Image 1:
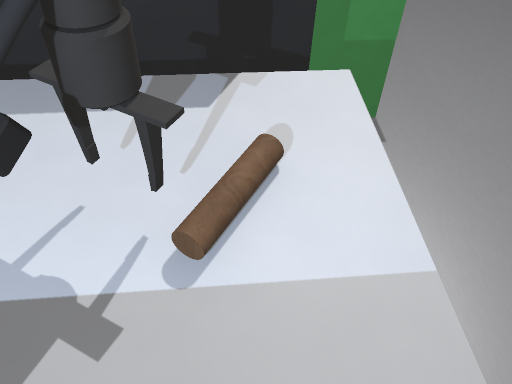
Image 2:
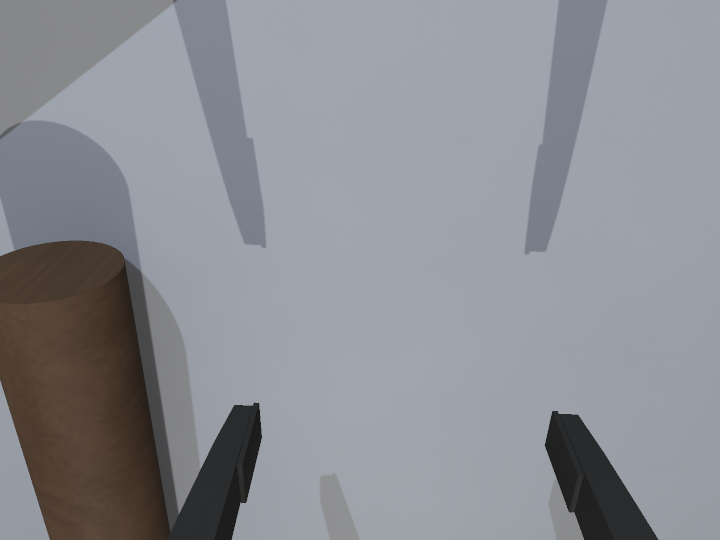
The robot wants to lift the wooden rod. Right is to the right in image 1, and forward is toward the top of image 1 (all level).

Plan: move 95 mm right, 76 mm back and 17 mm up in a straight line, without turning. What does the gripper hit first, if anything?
Nothing
